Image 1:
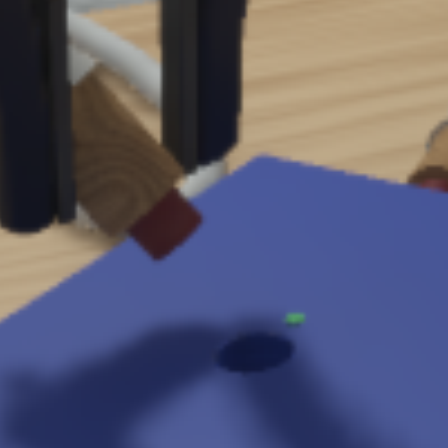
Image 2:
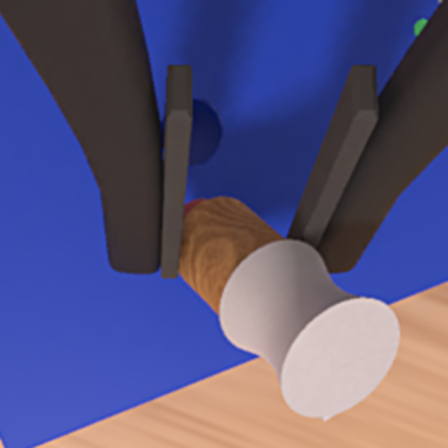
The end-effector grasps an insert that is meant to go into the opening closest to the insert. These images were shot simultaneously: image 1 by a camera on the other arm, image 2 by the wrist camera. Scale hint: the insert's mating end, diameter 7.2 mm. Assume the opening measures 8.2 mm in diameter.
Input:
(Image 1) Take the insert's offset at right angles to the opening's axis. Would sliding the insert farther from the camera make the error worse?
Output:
Yes
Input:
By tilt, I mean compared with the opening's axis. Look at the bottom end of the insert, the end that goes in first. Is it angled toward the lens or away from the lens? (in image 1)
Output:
toward
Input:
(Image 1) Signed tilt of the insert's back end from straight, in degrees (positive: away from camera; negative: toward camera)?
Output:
+16°
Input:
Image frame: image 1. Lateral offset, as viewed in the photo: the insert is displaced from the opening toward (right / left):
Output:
Left
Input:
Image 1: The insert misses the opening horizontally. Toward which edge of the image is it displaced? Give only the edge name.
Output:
left
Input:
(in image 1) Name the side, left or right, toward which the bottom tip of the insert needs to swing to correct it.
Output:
left
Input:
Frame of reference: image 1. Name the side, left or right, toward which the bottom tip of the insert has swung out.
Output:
right
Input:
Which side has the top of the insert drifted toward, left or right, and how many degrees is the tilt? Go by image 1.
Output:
Left, 33°
